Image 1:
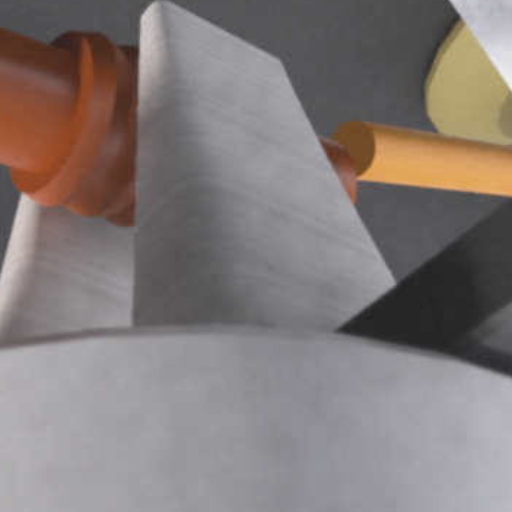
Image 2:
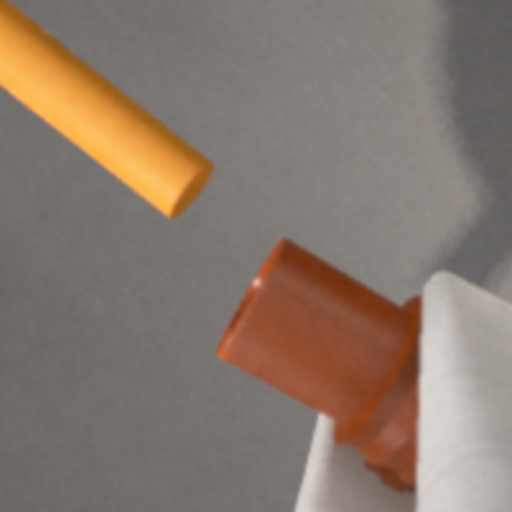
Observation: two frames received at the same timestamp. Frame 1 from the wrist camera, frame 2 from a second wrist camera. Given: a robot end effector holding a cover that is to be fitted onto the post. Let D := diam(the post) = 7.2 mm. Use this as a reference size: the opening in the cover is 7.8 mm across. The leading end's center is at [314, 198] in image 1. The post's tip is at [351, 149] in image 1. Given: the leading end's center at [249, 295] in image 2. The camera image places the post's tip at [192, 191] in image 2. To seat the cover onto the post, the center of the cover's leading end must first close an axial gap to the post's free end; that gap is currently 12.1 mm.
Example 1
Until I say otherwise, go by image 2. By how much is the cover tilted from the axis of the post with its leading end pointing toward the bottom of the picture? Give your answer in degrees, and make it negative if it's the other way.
8

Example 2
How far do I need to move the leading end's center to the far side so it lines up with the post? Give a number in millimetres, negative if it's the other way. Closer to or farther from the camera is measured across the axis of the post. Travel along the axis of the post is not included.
7

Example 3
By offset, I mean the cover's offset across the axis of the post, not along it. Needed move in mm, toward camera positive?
-7 mm

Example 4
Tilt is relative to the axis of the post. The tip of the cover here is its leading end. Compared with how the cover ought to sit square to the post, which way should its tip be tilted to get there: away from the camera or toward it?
Away from the camera
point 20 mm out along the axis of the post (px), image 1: [236, 133]
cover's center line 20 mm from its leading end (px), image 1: [168, 150]
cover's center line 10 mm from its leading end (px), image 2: [336, 345]
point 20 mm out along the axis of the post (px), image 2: [343, 310]
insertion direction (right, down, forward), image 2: [-0.78, -0.62, -0.07]
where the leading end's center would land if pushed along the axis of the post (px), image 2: [151, 218]
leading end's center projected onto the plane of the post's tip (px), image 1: [381, 204]

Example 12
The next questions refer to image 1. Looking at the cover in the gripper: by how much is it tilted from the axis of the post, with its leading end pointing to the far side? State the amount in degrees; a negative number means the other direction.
-9
